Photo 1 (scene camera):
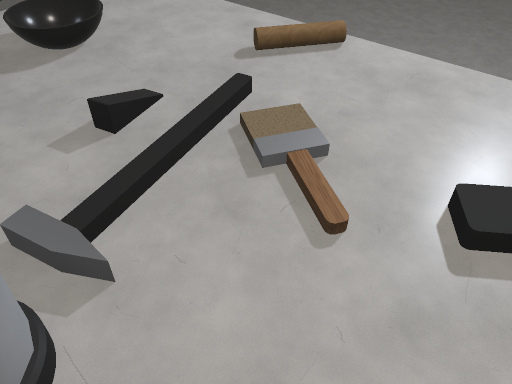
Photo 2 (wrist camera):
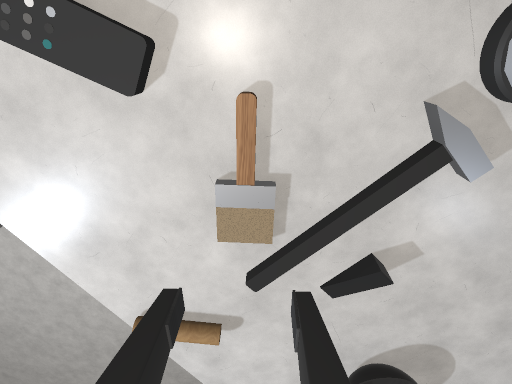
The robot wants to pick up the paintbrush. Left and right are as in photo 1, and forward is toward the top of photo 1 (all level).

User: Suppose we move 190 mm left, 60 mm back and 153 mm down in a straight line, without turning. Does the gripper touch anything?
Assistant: No.
